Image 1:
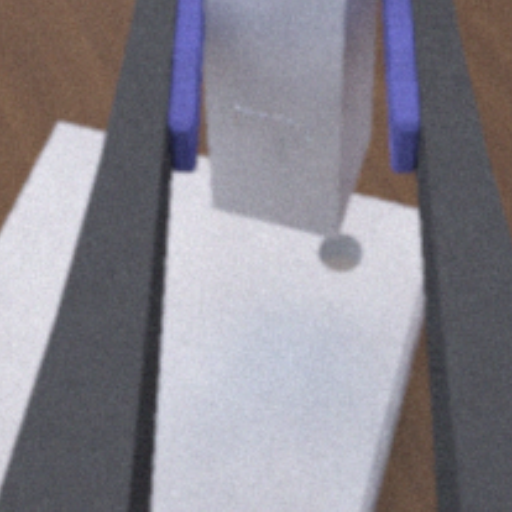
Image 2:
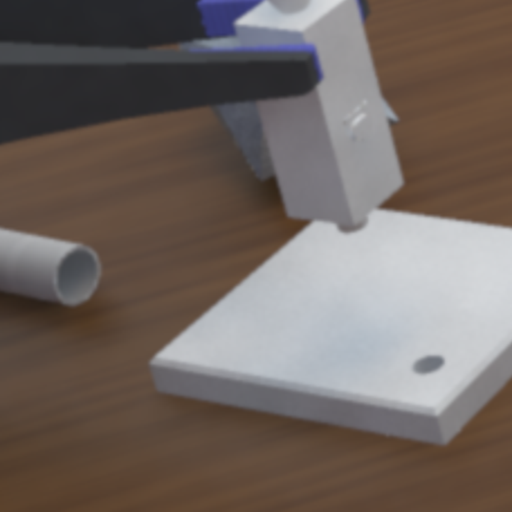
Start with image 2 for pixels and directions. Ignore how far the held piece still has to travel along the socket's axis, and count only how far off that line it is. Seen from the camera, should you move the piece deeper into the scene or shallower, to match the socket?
Shallower

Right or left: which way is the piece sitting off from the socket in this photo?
left
